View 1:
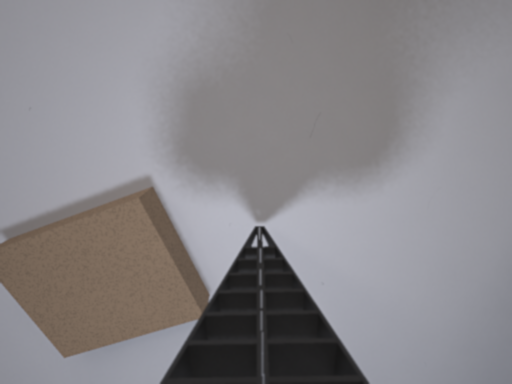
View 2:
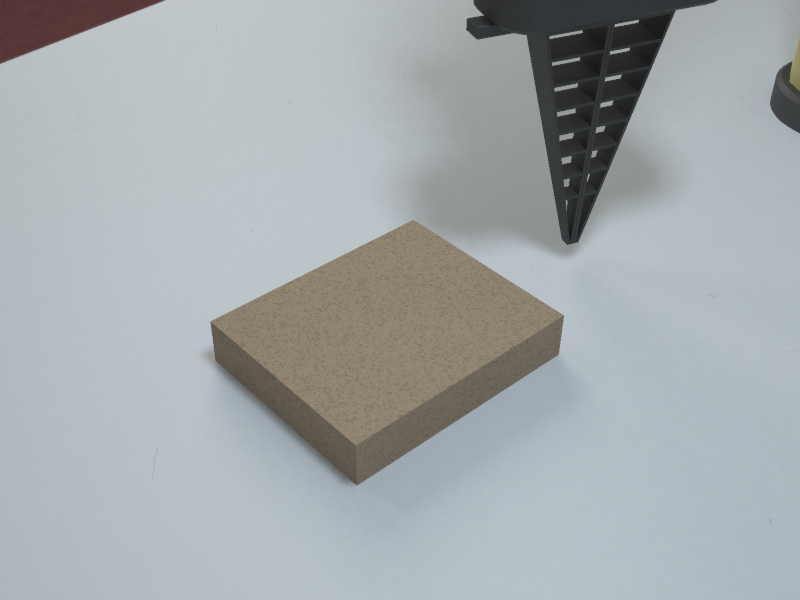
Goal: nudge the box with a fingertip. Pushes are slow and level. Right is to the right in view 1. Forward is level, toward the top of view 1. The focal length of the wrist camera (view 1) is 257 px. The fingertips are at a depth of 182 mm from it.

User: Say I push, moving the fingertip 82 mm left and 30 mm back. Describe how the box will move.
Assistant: It slides along with almost no turn.
